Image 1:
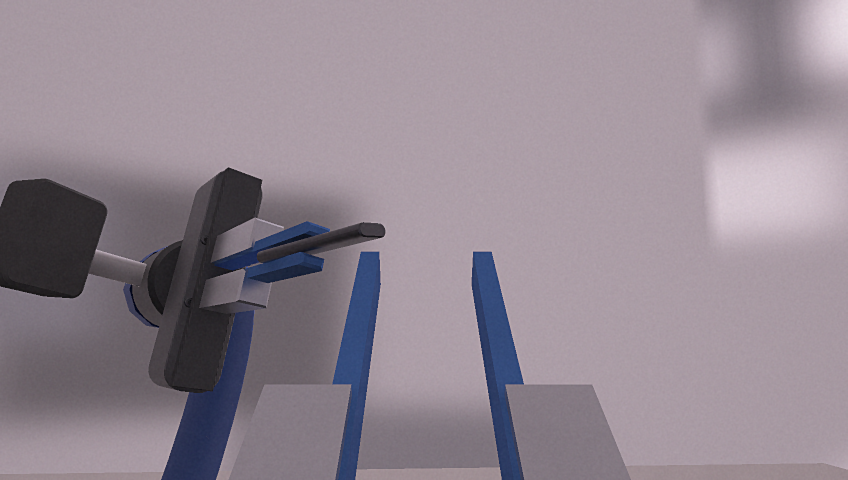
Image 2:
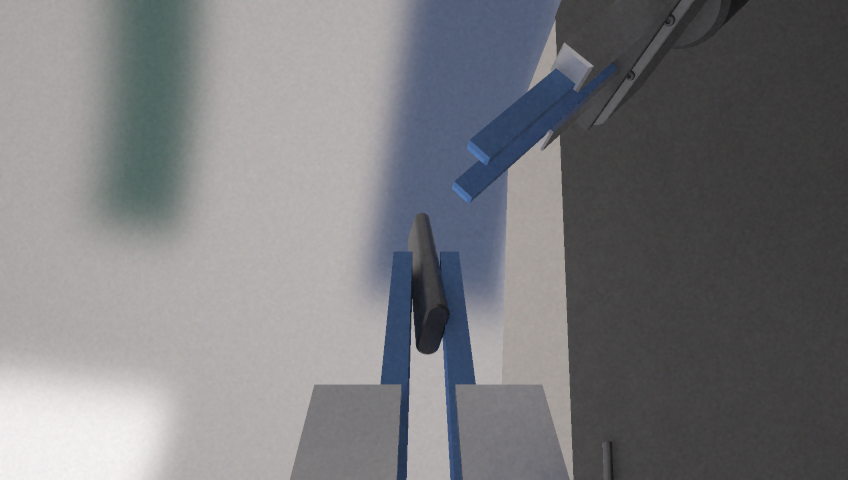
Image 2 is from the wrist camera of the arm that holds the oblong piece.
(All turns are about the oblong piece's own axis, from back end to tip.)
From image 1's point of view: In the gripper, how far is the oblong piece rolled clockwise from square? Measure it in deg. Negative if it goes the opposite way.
-16.0
